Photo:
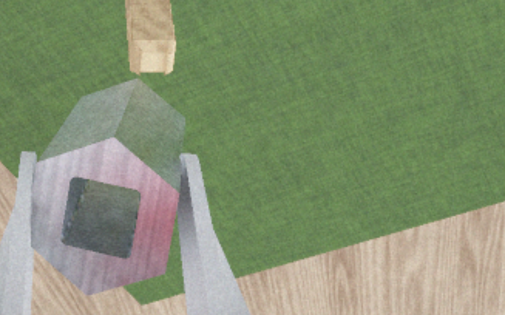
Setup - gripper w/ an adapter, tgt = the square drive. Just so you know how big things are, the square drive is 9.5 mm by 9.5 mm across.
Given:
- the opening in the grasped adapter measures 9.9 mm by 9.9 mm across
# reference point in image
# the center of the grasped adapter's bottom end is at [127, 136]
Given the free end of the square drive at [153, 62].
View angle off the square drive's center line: 44°
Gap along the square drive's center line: 23.8 mm
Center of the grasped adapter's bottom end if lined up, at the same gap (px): [162, 149]
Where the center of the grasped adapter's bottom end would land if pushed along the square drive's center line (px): [122, 50]

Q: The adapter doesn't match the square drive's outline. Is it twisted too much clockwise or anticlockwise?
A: clockwise

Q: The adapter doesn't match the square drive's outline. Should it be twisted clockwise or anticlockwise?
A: anticlockwise

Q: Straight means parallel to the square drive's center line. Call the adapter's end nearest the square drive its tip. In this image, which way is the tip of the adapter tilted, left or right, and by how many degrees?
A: Right, 6 degrees

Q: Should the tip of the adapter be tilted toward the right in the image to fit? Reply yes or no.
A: no

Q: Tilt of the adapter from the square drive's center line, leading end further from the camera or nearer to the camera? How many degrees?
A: Further, 34°

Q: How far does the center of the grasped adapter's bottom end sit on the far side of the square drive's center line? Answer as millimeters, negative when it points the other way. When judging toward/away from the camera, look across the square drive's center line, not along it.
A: -4.4

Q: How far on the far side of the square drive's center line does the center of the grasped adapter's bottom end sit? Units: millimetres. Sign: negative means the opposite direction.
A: -4.4
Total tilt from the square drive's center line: 34°
